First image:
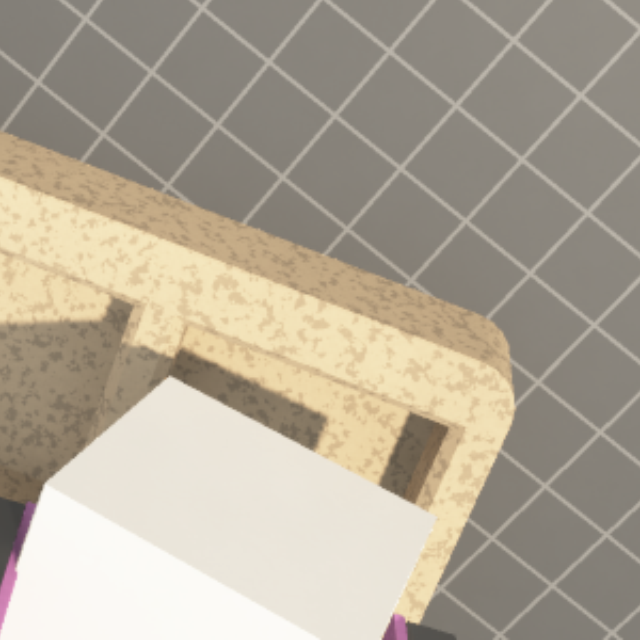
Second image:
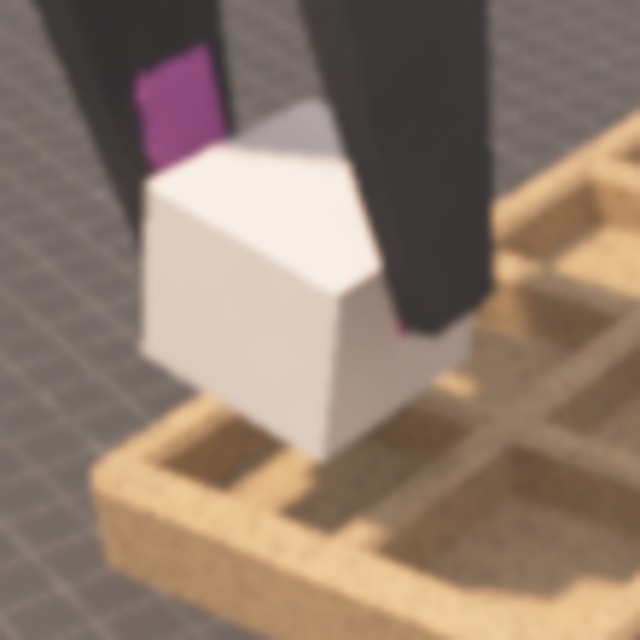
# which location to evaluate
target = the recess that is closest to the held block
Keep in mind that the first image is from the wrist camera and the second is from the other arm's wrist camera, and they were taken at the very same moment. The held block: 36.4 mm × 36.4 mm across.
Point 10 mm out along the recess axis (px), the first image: [257, 538]

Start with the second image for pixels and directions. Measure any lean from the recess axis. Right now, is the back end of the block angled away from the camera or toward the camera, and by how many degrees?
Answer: Toward the camera, 9 degrees

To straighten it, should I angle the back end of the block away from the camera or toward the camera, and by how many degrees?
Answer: Away from the camera, 9 degrees

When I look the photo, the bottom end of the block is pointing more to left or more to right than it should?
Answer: left
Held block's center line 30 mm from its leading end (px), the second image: [322, 199]
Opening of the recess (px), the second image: [316, 439]
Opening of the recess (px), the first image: [268, 497]
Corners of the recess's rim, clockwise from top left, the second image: [152, 458], [302, 359], [476, 420], [330, 530]
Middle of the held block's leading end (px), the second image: [307, 357]
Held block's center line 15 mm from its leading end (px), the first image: [204, 627]
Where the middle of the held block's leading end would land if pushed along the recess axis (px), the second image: [316, 439]

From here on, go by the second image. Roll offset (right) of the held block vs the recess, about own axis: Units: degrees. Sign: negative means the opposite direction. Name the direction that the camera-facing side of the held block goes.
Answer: 0
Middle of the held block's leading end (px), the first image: [250, 564]
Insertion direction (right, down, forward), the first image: [0.13, -0.26, 0.96]
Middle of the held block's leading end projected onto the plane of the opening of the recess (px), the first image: [267, 497]
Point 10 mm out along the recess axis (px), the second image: [310, 387]
